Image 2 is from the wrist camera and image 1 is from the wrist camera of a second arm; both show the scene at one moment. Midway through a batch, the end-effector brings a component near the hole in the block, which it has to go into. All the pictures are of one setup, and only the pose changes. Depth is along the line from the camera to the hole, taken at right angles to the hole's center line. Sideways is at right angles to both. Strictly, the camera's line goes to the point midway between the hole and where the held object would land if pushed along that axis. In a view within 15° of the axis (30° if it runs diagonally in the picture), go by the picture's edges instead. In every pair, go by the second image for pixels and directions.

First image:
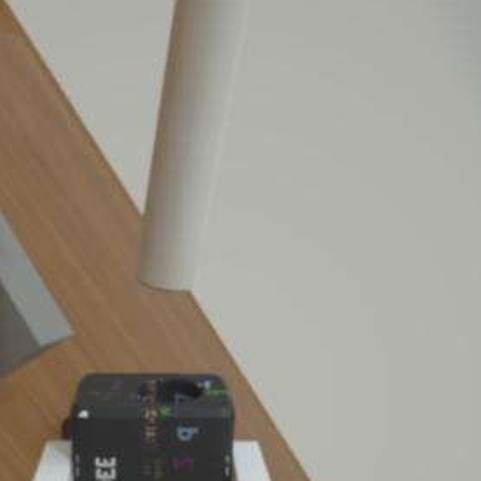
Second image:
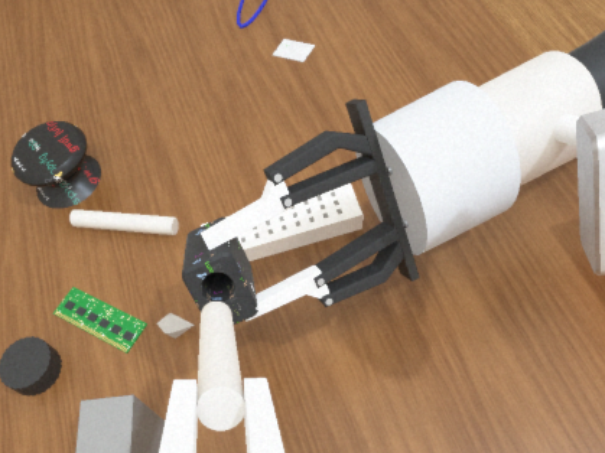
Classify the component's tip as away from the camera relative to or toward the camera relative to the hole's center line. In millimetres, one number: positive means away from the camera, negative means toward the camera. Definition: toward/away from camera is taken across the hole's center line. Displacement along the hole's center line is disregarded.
2.6
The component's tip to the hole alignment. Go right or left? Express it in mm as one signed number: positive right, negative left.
0.9
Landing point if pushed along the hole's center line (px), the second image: (216, 292)

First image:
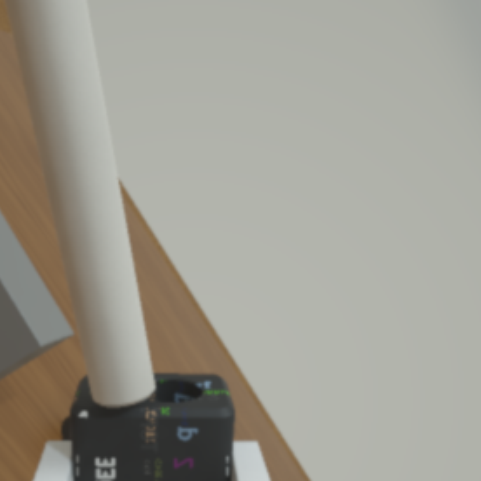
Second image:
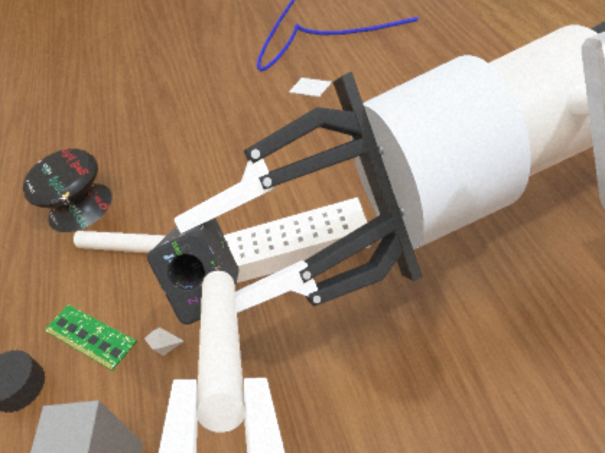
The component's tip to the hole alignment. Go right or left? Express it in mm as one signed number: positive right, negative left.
-17.6
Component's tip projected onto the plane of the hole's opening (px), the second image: (218, 283)
